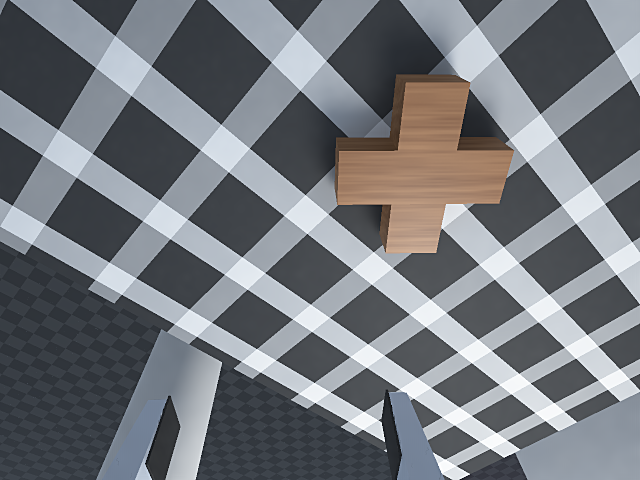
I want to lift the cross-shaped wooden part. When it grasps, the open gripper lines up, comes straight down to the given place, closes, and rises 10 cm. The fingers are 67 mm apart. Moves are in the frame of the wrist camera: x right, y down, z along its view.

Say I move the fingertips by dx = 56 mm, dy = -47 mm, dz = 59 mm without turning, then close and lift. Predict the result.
The fingers miss it, and close on air.

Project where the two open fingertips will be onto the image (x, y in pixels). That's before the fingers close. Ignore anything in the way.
(339, 256) and (478, 254)

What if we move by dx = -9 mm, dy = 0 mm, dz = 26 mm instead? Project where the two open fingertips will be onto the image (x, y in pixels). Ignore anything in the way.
(177, 381) and (349, 376)
